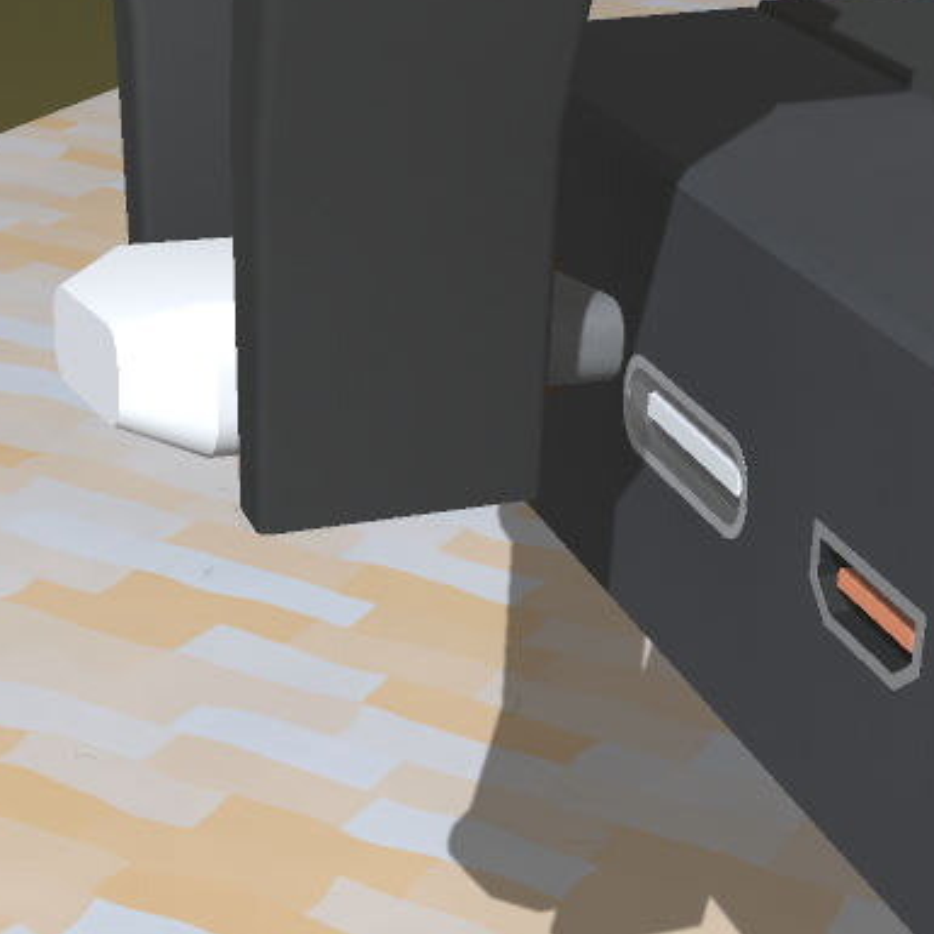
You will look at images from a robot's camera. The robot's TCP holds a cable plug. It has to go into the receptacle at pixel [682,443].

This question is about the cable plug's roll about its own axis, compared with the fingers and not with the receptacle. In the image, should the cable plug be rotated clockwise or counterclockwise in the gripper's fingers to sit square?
clockwise
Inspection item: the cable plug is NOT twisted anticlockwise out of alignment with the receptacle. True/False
False
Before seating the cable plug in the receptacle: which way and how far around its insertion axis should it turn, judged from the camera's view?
clockwise 6°
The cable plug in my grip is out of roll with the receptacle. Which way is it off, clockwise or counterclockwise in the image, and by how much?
Counterclockwise, by 6°.
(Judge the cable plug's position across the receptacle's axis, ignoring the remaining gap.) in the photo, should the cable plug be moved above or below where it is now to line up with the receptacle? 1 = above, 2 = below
2
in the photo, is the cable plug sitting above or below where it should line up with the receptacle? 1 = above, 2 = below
1
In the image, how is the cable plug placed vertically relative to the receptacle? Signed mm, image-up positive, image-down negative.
+12 mm
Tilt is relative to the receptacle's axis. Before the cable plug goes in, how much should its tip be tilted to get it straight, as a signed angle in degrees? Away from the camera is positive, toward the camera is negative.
-5°
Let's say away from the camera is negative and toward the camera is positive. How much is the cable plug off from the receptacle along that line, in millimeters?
+1 mm
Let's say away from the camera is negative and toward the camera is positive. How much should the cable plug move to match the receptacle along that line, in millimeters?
-1 mm
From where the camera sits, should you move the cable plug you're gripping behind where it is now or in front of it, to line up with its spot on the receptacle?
Behind
